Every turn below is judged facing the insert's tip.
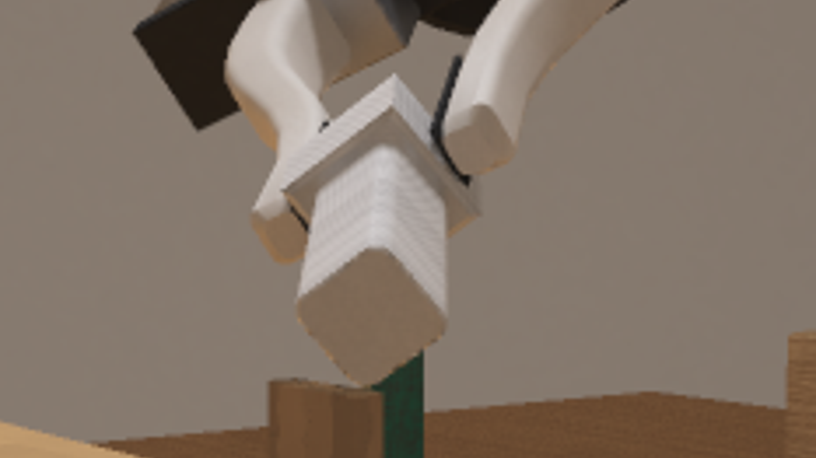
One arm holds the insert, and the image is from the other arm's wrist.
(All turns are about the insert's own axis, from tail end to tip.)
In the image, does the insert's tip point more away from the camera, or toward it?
Toward

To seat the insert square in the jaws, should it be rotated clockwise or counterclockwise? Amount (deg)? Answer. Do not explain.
Clockwise, 9.2°
